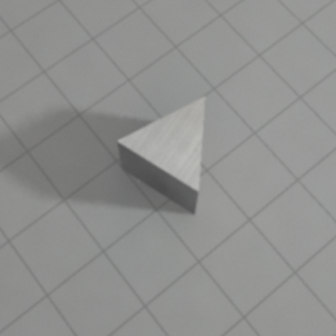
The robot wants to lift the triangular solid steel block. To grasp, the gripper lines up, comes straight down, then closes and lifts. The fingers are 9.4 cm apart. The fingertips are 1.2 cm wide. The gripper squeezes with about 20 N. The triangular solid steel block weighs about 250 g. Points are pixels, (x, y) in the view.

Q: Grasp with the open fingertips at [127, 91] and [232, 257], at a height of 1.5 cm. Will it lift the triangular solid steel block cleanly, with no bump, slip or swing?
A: Yes
